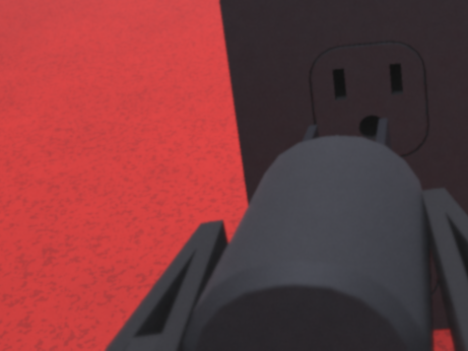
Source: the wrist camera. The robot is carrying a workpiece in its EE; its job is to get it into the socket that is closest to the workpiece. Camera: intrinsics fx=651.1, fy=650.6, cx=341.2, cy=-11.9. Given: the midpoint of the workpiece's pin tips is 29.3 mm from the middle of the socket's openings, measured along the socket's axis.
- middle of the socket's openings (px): (369, 103)
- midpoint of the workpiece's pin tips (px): (354, 164)
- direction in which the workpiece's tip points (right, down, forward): [0.11, -0.16, 0.98]
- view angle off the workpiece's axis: 25°
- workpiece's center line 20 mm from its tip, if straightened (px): (359, 230)
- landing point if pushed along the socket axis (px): (349, 100)

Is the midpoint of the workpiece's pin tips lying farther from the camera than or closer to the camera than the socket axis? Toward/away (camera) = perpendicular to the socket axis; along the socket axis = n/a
closer

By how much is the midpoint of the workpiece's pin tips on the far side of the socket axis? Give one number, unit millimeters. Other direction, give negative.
-1

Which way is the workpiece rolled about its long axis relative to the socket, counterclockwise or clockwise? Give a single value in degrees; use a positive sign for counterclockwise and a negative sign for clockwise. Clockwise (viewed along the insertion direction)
3

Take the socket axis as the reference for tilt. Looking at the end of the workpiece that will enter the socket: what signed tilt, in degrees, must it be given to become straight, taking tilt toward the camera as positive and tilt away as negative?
5°

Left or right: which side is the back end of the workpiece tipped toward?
Left

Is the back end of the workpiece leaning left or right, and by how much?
Left, 7°

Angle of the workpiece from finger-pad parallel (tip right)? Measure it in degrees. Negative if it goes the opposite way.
7
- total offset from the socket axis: 5 mm
